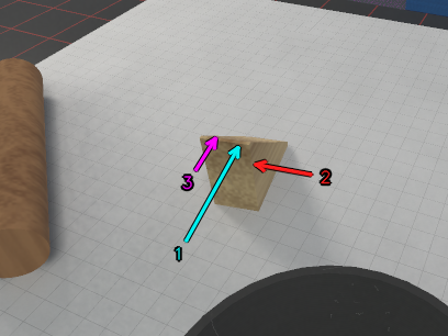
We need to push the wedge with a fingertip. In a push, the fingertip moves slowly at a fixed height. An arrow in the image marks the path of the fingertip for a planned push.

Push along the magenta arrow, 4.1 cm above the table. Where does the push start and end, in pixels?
From [195, 169] to [215, 138]

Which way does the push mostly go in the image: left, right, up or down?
up

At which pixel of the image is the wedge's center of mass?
[245, 161]

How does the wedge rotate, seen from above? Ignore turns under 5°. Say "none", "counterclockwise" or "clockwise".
clockwise
